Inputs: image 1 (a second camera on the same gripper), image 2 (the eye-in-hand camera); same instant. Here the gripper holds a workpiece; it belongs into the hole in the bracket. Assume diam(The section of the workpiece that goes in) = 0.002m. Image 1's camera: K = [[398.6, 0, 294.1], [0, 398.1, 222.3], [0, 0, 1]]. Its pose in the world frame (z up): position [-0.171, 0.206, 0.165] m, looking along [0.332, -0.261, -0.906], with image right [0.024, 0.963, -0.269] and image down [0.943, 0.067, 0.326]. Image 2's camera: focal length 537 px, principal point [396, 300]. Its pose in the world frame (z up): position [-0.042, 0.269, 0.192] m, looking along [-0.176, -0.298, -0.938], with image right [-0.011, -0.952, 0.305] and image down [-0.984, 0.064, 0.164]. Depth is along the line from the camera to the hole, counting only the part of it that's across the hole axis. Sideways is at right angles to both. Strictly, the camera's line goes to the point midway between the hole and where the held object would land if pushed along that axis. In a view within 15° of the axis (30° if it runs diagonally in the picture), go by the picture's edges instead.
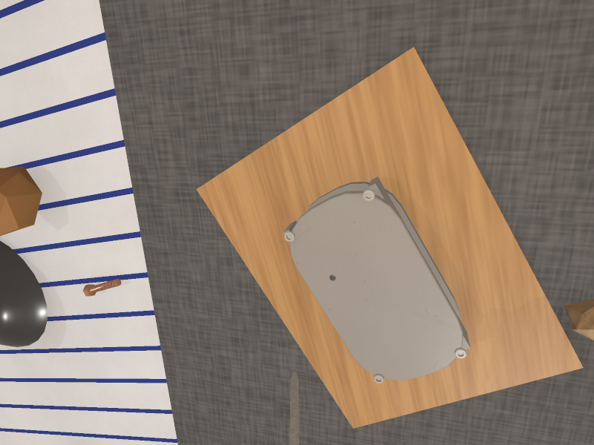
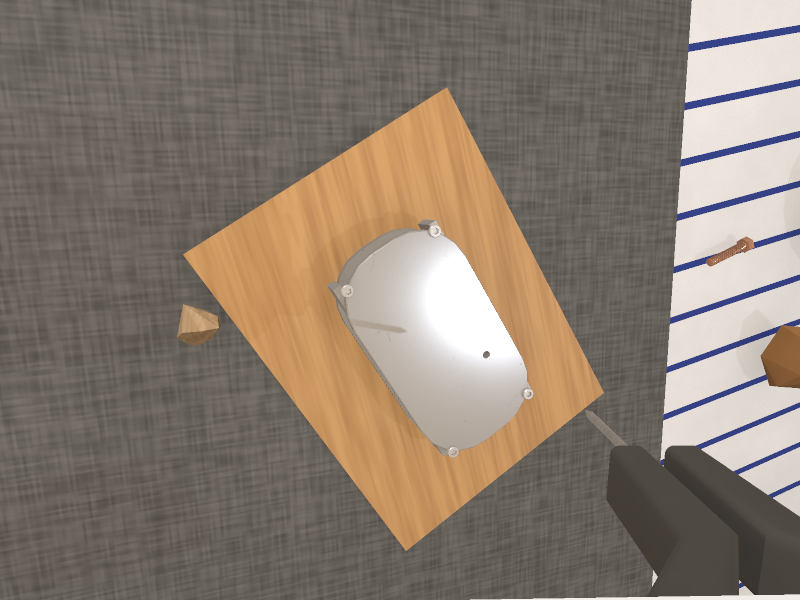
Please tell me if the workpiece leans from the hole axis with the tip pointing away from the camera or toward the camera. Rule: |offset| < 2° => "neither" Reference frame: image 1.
Away

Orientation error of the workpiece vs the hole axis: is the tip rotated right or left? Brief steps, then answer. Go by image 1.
Tip at [294, 371]
20 mm back along its center line: [294, 432]
If it were straight, that would be at [270, 430]
The difference has a component of 22.8 px right
At about 4.47 px/mm, that's 22.8 / 4.47 = 5.1 mm
Its back end leans asin(5.1 / 20) = 15° that way, so its tip points left
Answer: Left
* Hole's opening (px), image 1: [332, 277]
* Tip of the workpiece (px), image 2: [585, 410]
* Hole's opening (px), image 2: [486, 354]
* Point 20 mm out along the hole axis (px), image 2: [514, 370]
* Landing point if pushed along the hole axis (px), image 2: [486, 354]
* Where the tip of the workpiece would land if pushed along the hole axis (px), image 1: [332, 277]

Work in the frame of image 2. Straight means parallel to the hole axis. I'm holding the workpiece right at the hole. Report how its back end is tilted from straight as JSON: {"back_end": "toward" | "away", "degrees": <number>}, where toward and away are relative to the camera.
{"back_end": "toward", "degrees": 13}

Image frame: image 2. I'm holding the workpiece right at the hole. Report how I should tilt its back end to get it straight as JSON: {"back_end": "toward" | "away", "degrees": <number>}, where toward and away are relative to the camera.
{"back_end": "away", "degrees": 13}
